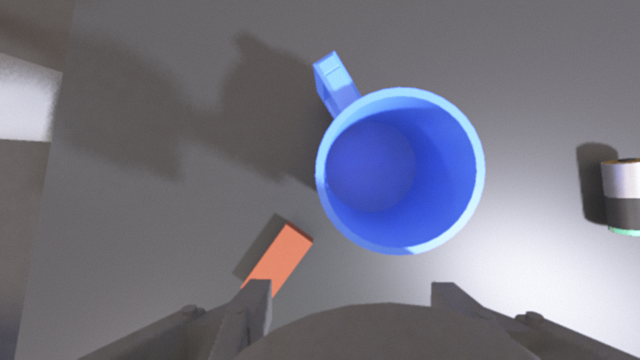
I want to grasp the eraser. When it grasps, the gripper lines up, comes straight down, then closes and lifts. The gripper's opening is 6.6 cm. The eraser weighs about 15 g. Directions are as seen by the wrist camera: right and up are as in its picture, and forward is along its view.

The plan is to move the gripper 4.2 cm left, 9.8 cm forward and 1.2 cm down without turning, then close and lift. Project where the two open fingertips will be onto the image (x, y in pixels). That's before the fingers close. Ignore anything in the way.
(239, 261) and (325, 262)

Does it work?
Yes

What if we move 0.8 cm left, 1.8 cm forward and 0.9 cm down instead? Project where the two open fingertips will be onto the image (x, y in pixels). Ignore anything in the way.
(262, 301) and (399, 304)

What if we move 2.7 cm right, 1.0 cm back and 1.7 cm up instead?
(338, 265) and (512, 268)
